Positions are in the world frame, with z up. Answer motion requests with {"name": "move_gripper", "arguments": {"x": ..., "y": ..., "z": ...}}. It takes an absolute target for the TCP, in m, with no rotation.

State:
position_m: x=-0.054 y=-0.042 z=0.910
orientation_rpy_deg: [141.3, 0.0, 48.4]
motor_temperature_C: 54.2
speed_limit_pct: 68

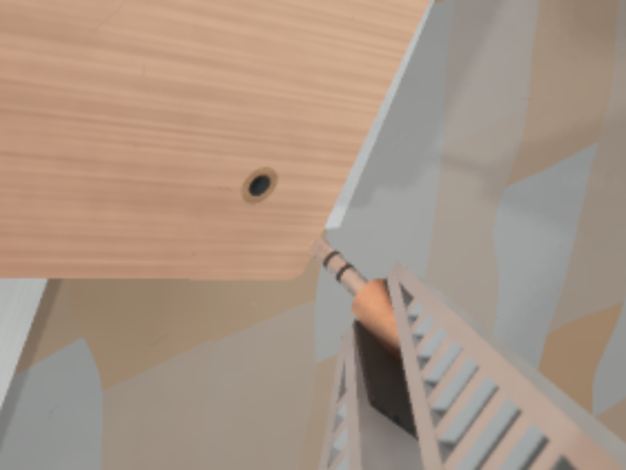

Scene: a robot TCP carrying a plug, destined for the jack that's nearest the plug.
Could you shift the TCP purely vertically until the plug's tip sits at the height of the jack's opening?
{"name": "move_gripper", "arguments": {"x": -0.054, "y": -0.042, "z": 0.906}}
